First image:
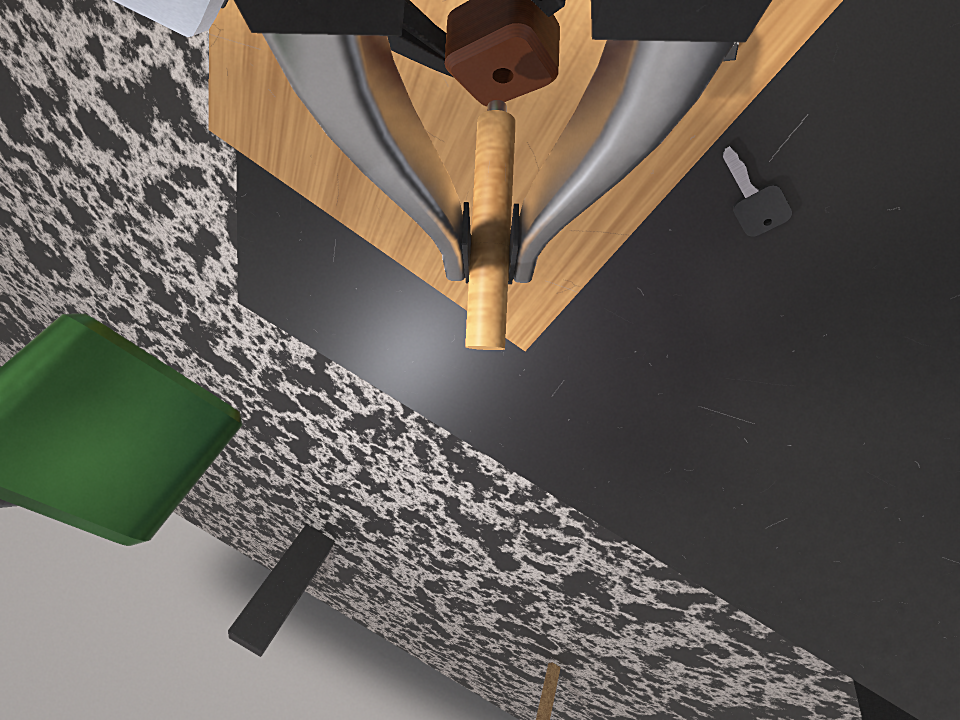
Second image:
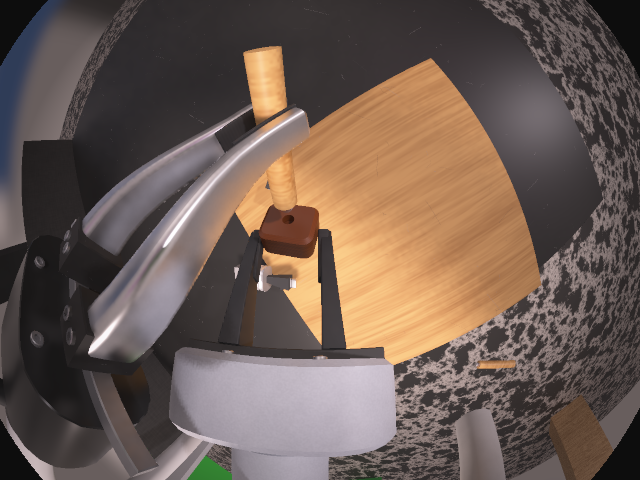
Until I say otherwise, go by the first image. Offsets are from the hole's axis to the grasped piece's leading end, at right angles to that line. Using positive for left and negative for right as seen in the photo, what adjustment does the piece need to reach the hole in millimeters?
-1.3 mm
